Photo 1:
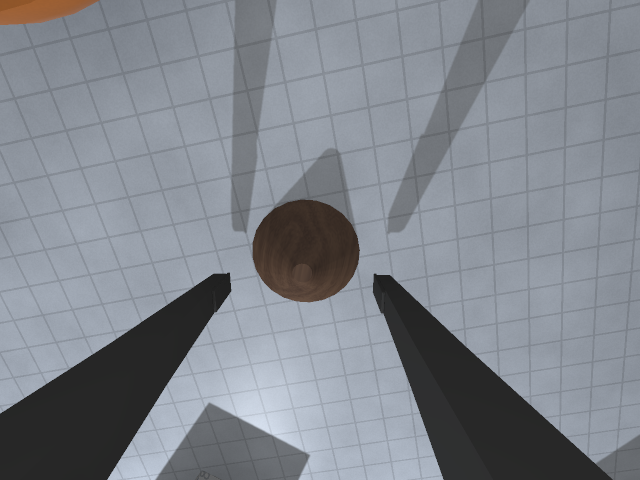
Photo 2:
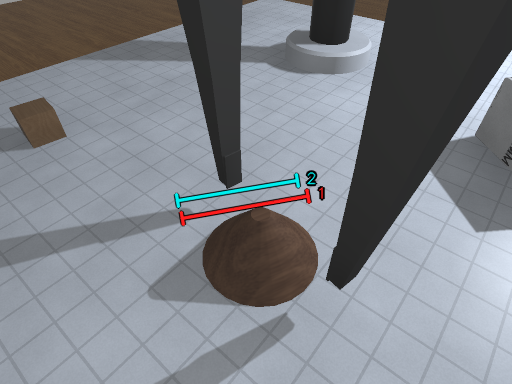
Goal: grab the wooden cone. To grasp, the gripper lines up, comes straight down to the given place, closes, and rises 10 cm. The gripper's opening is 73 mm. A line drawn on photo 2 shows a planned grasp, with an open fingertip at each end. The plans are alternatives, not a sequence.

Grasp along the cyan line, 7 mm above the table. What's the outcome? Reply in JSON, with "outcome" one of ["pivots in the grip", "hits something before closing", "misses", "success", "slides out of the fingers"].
{"outcome": "misses"}

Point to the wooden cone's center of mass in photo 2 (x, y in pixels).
(260, 242)

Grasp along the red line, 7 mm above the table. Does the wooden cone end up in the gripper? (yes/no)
no
